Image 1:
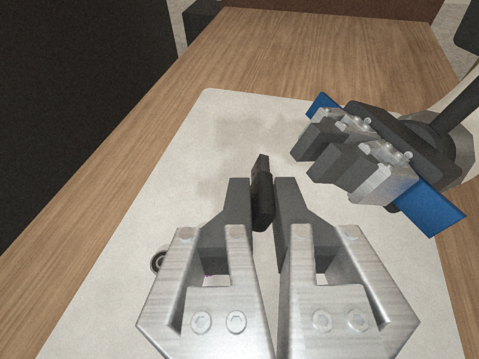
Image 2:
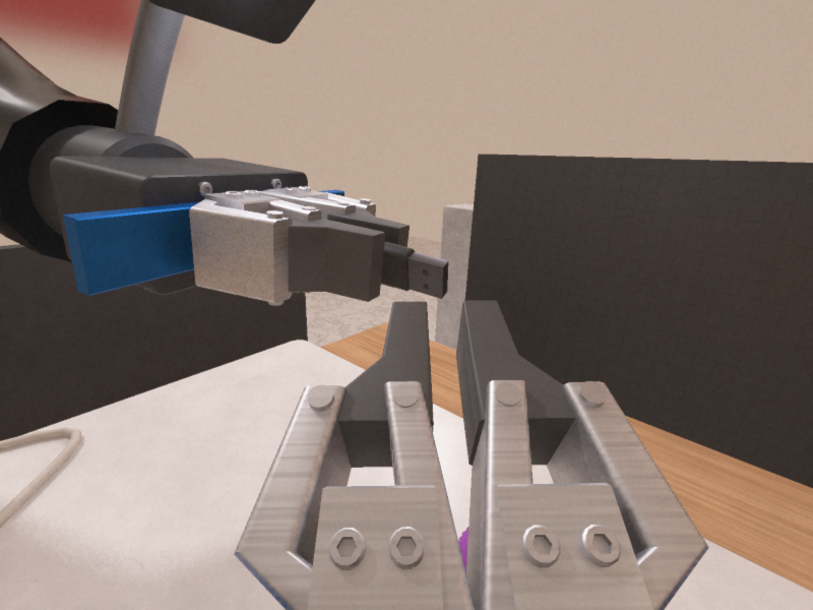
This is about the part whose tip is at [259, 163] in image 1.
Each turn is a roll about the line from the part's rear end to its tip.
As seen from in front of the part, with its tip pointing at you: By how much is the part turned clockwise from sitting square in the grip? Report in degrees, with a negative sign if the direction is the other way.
-19

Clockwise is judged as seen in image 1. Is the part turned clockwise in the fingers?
yes
